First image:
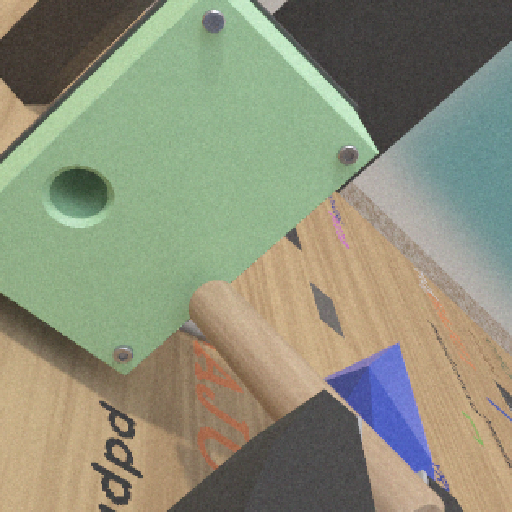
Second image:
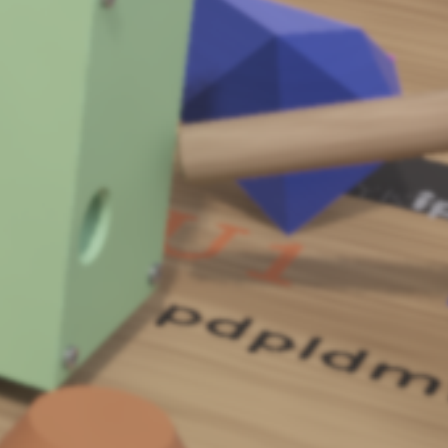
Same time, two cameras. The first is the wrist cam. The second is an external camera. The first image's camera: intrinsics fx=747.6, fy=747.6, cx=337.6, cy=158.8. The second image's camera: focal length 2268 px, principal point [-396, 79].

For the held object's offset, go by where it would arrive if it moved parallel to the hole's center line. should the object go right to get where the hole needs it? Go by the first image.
no

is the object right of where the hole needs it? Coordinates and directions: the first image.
yes

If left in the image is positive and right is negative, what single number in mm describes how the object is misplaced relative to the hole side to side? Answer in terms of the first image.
-33 mm

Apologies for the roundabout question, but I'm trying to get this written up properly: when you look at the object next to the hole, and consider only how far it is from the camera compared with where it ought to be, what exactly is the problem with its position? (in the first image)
It's too far from the camera

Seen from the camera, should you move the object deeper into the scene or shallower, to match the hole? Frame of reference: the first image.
Shallower

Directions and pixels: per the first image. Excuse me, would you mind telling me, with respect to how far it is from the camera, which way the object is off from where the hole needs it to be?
Too far from the camera

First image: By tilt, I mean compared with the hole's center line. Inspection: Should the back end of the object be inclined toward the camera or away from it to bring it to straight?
The back end should be inclined 9° away from the camera.

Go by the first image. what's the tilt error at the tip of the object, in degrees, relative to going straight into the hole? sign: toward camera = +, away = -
-9°

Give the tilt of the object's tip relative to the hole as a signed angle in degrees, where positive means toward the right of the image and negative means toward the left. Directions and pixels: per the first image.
-20°

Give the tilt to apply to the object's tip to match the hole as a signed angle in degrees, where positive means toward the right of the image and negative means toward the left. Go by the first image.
+20°
